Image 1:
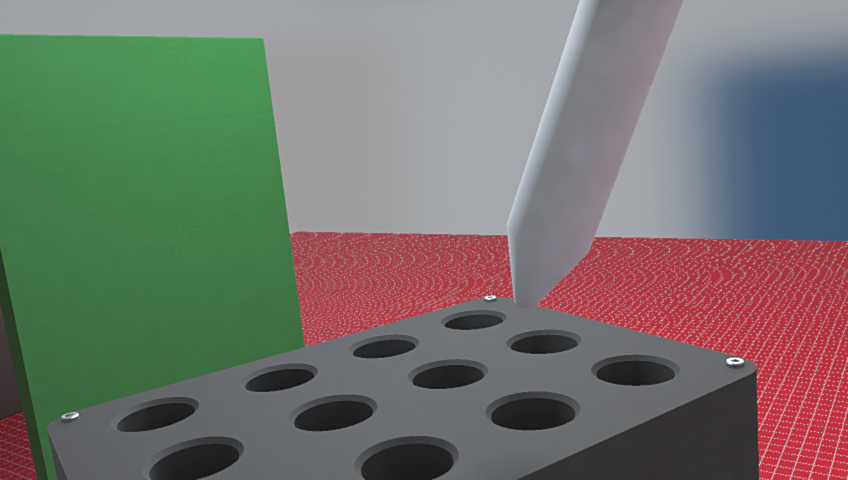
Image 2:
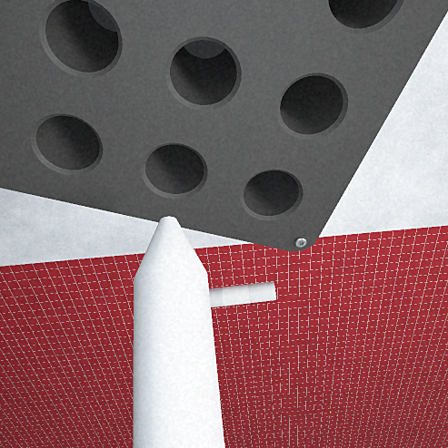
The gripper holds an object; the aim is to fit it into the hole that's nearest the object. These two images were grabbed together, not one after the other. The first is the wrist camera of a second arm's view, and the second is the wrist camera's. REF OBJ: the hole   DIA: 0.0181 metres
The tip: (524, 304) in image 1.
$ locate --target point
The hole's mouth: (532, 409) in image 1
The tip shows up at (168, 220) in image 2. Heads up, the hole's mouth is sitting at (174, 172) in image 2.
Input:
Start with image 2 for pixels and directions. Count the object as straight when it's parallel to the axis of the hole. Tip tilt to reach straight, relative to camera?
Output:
22° away from the camera.
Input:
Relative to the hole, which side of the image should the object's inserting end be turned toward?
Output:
Right
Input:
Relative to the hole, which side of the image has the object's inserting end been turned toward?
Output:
Left
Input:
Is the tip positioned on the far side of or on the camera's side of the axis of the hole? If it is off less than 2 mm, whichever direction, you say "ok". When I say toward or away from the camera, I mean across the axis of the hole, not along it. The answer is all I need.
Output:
ok
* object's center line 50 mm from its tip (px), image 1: (605, 71)
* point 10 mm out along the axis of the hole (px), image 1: (528, 365)
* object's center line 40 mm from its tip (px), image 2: (176, 391)
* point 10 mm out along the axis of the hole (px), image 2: (172, 190)
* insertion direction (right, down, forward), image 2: [-0.04, -0.54, 0.84]
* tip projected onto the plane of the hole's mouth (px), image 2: (174, 172)
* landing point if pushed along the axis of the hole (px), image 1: (532, 409)
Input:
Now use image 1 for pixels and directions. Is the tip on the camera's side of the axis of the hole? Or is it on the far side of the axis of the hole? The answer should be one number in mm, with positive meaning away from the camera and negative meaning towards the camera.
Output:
0
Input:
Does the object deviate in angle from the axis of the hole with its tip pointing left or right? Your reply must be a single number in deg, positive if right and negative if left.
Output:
-22
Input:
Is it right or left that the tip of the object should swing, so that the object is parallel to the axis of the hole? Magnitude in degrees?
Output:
right, 22°
